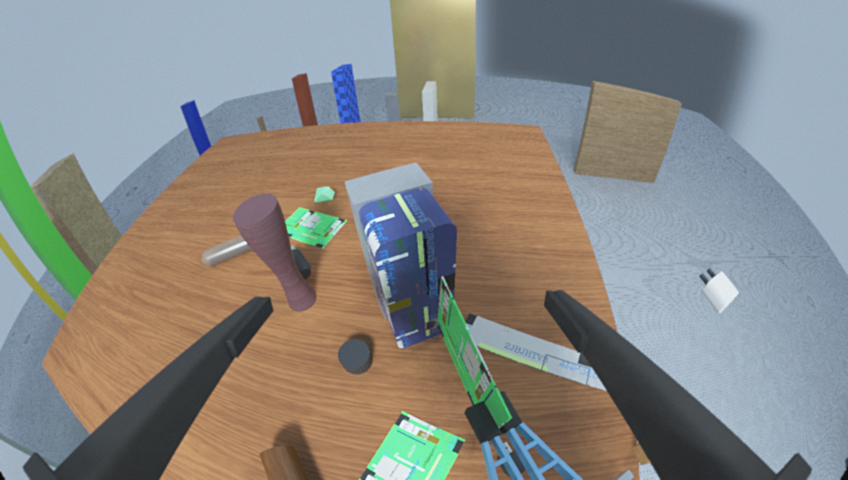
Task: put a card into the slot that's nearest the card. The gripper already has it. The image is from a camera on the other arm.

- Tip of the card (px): [439, 302]
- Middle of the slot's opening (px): [427, 270]
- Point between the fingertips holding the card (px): [483, 401]
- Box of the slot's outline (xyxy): [423, 238, 430, 295]
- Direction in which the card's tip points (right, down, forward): [-0.32, -0.65, 0.69]
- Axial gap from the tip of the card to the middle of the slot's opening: 16 mm
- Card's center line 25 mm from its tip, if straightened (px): [457, 334]
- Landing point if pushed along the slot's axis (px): [429, 284]
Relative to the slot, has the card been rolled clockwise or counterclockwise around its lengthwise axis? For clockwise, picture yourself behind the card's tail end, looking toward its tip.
Clockwise
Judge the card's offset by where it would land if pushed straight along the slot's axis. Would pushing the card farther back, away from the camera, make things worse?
Yes
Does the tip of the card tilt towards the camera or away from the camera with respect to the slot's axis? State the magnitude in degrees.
0.3 deg towards
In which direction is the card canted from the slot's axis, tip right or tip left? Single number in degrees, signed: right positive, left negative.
4.0
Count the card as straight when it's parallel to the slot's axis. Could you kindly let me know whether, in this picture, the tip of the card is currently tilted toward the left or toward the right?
The tip is tilted toward the right.
